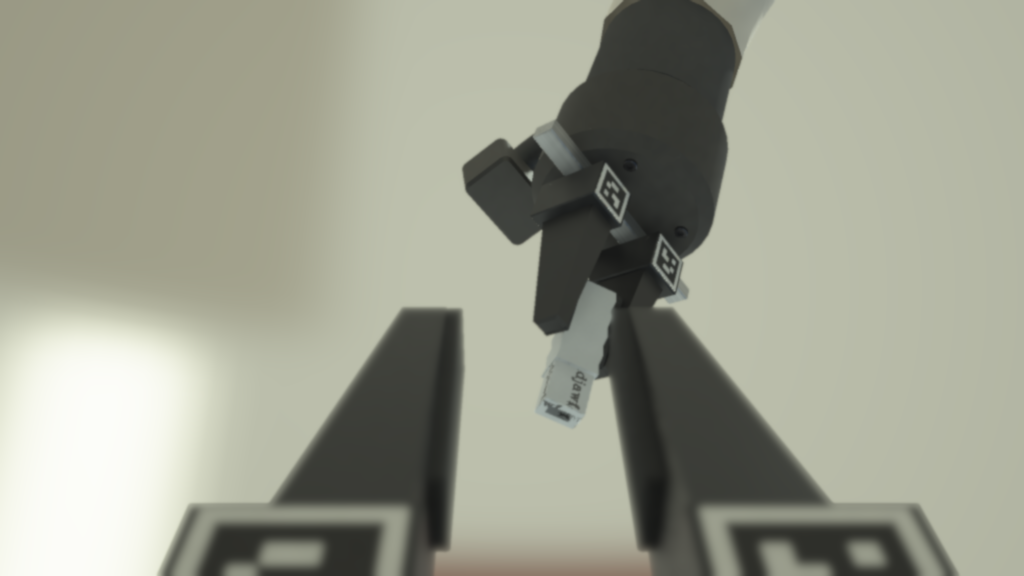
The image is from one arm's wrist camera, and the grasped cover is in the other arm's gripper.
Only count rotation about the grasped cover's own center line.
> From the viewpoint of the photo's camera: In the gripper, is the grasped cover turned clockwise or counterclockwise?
counterclockwise
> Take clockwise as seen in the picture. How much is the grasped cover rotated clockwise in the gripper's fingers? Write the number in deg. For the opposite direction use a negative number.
-31
